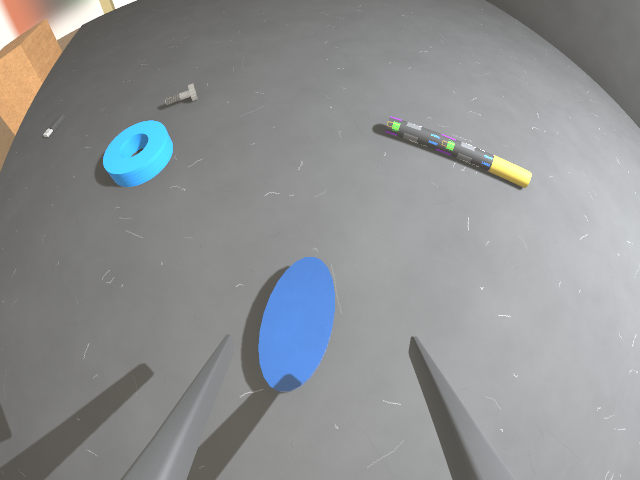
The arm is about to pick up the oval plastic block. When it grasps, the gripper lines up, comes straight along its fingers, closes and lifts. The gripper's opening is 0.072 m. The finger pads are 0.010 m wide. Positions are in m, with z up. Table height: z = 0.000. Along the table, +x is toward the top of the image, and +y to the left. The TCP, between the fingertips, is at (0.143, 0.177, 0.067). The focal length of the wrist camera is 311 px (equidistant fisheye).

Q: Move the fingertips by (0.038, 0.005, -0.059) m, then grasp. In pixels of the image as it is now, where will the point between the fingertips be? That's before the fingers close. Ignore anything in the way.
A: (313, 299)

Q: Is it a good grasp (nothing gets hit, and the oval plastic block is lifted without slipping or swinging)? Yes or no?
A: Yes

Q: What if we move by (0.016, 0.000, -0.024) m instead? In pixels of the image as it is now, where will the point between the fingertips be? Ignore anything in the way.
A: (321, 321)

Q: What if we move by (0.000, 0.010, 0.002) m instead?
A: (296, 345)

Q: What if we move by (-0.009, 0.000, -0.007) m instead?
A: (321, 368)

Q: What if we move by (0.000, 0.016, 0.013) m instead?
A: (277, 339)

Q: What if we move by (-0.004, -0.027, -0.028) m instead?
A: (376, 361)

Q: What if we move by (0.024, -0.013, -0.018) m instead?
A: (347, 301)

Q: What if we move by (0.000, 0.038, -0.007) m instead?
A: (233, 346)

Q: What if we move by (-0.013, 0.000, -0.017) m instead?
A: (321, 380)
